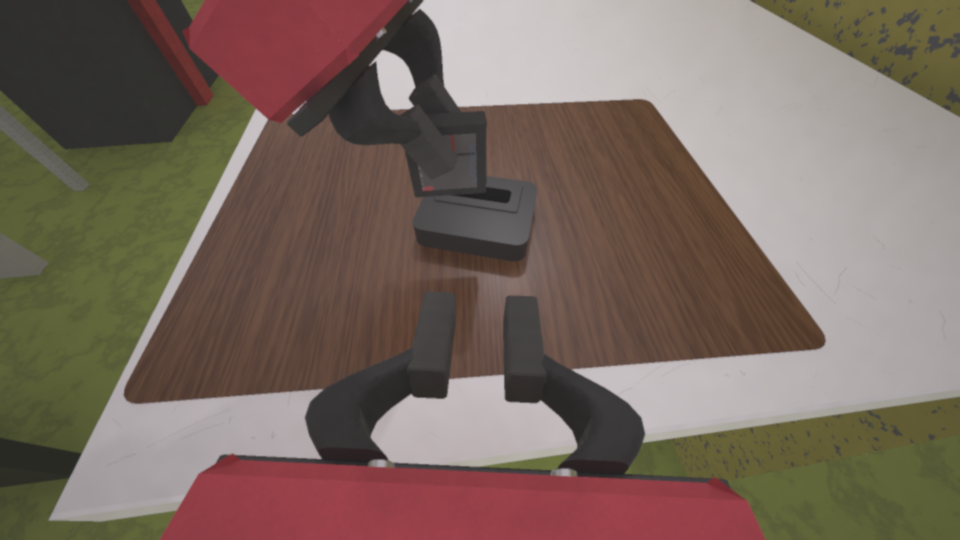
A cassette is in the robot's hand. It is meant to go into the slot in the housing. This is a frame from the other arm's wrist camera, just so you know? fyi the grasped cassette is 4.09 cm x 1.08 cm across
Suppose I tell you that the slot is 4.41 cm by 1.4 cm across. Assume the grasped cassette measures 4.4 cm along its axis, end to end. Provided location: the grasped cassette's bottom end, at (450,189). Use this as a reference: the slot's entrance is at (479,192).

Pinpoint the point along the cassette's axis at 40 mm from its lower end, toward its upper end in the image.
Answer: (443,126)
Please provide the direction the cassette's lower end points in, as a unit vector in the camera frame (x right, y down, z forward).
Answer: [0.01, 0.57, 0.82]
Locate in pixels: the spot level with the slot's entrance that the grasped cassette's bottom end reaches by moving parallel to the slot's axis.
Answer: (453,223)
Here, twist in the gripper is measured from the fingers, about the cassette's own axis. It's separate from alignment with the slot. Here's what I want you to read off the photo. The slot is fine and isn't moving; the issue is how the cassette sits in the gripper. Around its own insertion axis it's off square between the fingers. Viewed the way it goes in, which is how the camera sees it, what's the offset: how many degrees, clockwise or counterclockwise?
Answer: 17.5 degrees counterclockwise
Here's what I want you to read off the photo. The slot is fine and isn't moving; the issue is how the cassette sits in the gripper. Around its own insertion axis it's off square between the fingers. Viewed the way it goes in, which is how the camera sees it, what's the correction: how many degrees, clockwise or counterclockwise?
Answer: 17.5 degrees clockwise
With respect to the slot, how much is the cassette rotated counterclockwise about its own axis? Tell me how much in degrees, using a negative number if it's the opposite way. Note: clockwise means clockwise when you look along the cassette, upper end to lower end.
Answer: 17.4
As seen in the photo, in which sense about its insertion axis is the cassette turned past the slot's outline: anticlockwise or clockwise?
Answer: anticlockwise
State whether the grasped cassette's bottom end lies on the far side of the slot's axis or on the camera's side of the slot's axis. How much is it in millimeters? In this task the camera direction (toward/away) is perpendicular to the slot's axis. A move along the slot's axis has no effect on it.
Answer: Camera's side, 28.8 mm
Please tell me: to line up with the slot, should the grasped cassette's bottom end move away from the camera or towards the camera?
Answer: Away
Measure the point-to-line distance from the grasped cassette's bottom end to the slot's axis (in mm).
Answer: 34.0 mm
